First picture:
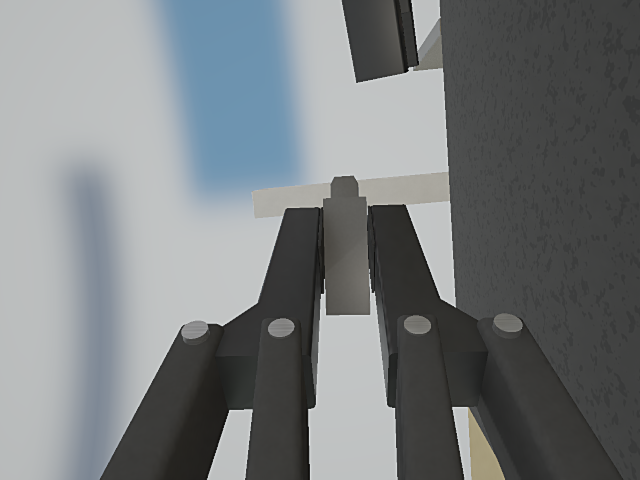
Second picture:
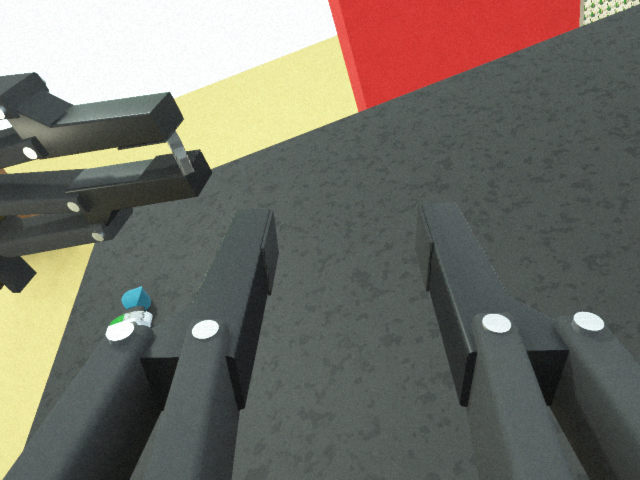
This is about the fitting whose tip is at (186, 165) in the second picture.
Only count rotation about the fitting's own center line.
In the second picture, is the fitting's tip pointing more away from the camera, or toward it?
toward

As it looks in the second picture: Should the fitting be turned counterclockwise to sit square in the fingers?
yes
